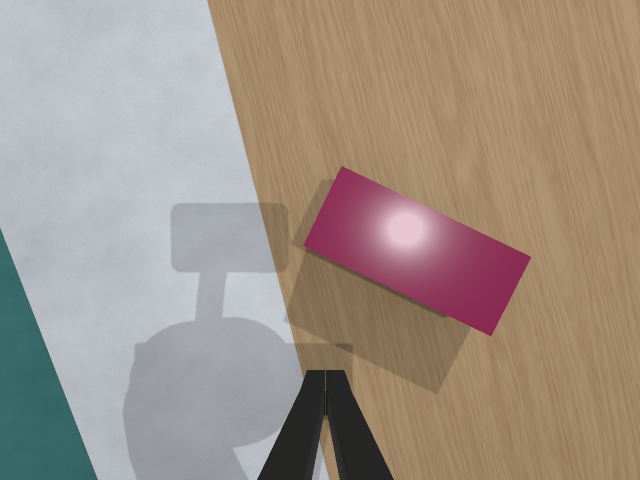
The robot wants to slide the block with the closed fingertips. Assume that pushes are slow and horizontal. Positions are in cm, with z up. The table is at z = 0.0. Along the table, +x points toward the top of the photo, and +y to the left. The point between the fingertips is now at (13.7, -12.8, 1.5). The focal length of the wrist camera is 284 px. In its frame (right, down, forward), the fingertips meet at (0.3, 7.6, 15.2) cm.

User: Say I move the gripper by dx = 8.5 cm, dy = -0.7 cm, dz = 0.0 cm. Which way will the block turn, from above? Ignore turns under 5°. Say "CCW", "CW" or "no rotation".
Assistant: CW

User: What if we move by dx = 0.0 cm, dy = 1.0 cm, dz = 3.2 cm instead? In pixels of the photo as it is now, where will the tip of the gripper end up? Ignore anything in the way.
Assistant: (302, 420)

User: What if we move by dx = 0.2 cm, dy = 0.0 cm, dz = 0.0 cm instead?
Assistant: (325, 377)

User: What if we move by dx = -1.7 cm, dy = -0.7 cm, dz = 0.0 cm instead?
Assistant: (338, 412)
